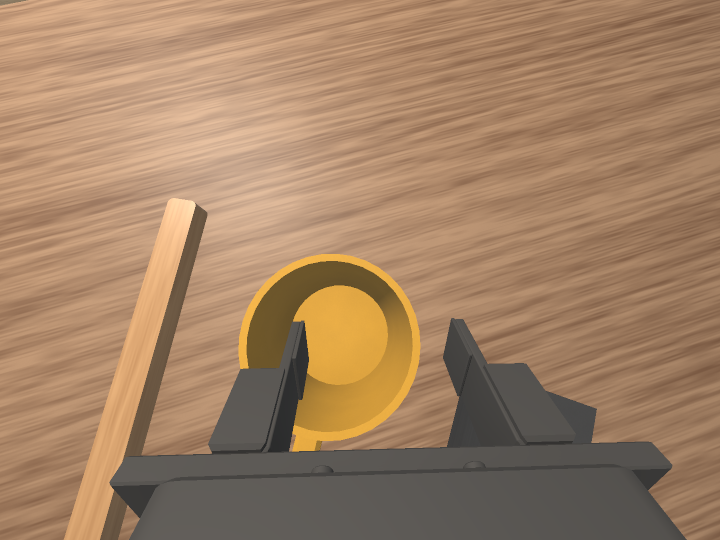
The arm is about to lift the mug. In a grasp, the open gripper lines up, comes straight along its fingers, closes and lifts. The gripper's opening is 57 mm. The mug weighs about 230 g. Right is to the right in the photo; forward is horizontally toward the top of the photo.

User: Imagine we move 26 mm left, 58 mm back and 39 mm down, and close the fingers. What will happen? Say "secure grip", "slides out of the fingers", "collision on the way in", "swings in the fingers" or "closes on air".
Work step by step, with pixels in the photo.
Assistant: Open fingertips: [263, 454] and [376, 451]
Their height above the table: 66 mm
Way in: clear.
The fingers overlap it by 17 mm from their tips.
Width at the pads: 14 mm
Once gripped, the pads press on it head-on.
Weight: about 230 g
Center of mass: [334, 345]
The pads can hold that.
Answer: secure grip
